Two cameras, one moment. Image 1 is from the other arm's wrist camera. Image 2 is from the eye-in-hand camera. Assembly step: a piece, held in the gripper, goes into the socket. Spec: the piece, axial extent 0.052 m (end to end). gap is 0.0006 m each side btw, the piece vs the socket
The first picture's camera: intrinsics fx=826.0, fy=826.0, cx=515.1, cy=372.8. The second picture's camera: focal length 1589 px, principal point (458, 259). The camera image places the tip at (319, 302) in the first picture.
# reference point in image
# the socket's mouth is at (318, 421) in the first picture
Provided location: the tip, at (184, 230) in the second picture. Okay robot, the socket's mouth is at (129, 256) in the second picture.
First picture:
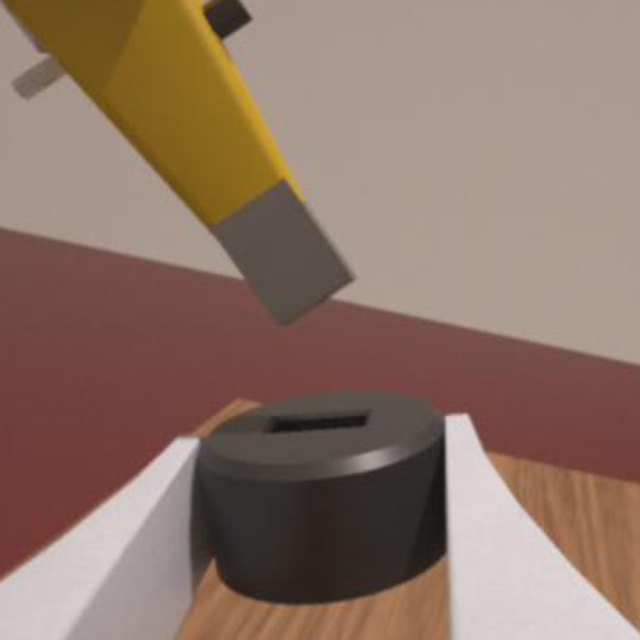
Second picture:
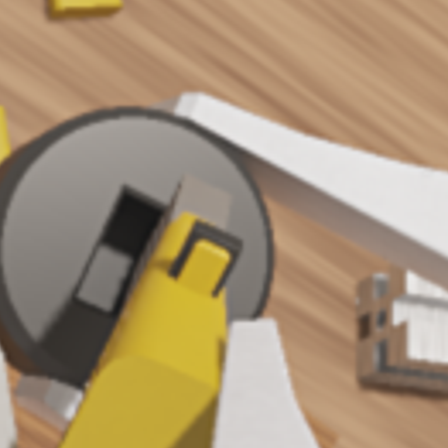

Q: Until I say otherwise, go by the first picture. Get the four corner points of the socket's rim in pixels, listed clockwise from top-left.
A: (275, 417), (367, 410), (363, 425), (265, 432)
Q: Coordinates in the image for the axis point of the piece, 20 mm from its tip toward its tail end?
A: (218, 156)
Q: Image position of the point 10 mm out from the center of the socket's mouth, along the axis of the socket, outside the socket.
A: (308, 341)
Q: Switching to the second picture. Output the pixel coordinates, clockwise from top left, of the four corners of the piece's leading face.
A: (185, 174), (229, 195), (182, 285), (138, 264)
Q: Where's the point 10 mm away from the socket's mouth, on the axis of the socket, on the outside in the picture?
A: (157, 250)
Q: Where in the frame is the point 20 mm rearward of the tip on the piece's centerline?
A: (162, 312)
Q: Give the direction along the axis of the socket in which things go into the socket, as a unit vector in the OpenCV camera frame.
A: [-0.45, 0.05, 0.89]
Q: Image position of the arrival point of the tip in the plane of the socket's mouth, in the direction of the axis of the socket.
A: (140, 240)
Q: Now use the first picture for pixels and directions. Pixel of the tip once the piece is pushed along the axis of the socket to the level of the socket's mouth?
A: (333, 421)
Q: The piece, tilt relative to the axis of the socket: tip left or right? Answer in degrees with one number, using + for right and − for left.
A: 28
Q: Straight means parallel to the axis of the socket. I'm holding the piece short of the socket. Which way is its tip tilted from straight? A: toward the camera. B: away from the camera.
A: A
